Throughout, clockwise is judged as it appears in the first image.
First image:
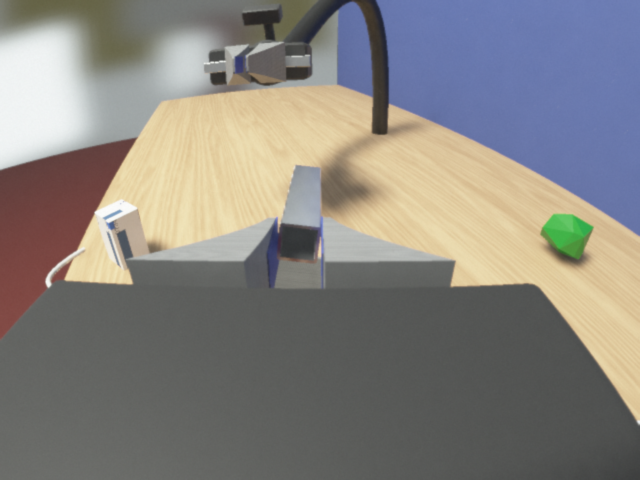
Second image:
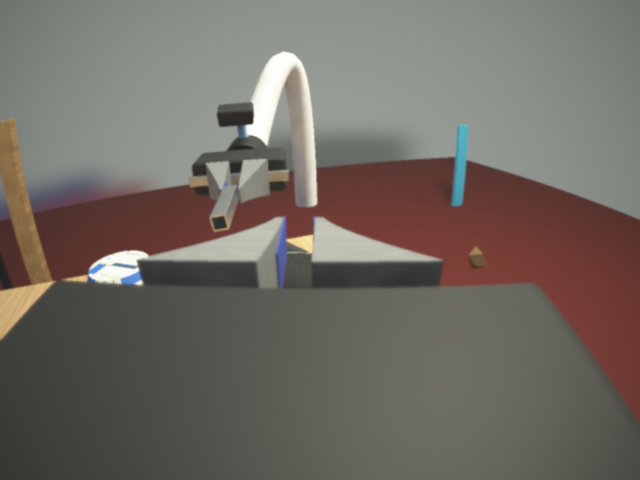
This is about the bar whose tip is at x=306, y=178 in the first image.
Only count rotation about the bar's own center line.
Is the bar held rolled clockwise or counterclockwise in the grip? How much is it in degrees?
Clockwise, 7.3°
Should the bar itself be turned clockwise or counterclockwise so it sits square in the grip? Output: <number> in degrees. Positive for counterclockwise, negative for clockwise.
7.3
